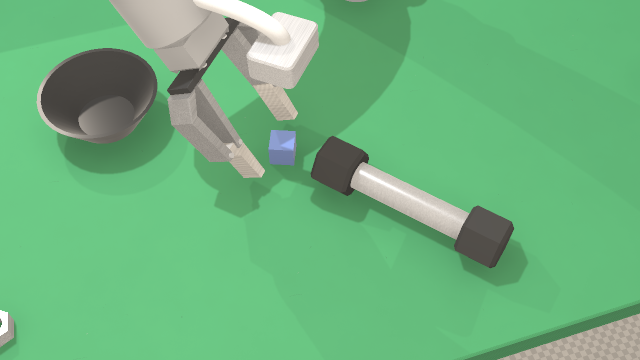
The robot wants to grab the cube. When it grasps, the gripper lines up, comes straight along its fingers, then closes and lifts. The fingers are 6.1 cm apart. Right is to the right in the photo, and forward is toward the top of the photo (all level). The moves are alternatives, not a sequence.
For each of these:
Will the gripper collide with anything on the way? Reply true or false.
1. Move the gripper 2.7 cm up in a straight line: false
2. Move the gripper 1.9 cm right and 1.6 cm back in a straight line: false
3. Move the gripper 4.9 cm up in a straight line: false
